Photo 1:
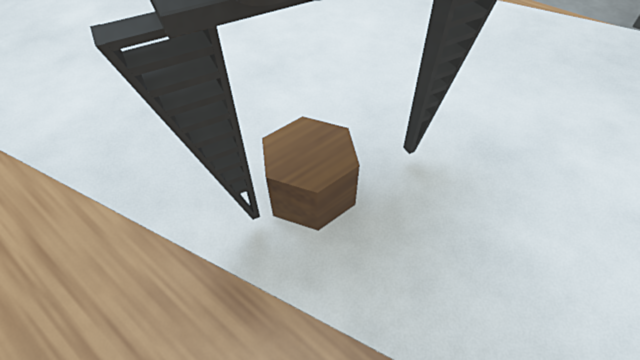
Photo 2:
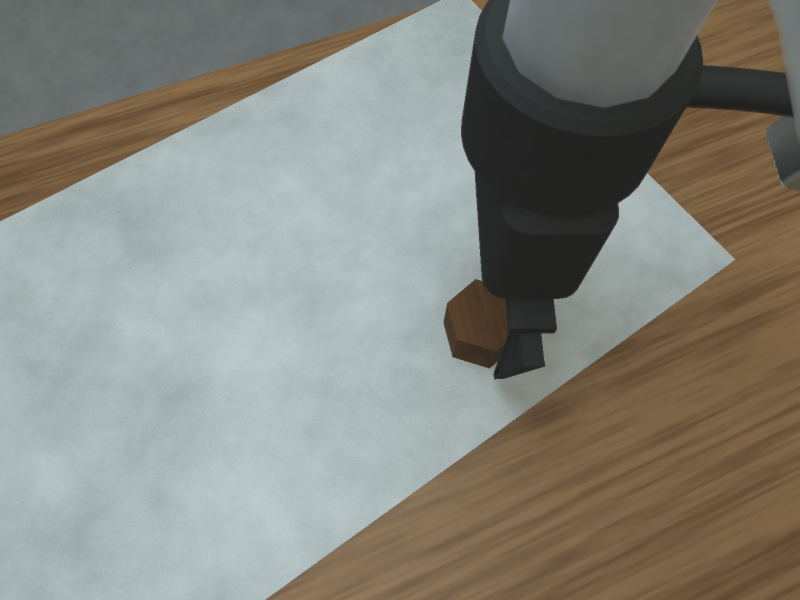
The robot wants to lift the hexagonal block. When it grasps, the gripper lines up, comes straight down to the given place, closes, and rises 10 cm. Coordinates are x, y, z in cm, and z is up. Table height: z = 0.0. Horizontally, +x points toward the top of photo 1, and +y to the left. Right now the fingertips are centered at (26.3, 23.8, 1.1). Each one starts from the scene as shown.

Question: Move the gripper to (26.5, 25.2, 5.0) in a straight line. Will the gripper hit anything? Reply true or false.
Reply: false

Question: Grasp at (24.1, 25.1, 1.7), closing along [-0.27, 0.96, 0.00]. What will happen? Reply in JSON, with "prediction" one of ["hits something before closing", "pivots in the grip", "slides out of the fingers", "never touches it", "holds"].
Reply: {"prediction": "slides out of the fingers"}

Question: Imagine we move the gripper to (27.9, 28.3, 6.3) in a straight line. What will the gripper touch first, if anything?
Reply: Nothing

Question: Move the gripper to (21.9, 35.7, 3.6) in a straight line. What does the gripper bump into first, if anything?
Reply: The hexagonal block

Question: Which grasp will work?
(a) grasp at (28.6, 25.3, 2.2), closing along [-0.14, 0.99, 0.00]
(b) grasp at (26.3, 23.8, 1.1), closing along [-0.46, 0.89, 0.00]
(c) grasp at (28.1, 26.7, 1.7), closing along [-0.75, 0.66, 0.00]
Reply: (b)

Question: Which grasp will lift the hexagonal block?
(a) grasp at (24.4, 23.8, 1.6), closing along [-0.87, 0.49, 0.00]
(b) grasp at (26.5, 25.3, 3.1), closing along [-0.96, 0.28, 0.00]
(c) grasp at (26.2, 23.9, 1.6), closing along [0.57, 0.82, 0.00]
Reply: (c)

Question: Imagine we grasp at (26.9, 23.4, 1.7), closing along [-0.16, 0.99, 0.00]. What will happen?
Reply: It's held firmly, and lifts cleanly.

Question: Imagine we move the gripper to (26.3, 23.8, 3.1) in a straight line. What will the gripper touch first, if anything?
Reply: Nothing

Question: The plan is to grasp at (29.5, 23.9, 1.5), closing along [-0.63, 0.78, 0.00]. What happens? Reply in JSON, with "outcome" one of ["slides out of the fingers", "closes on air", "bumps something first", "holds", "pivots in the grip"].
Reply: {"outcome": "bumps something first"}
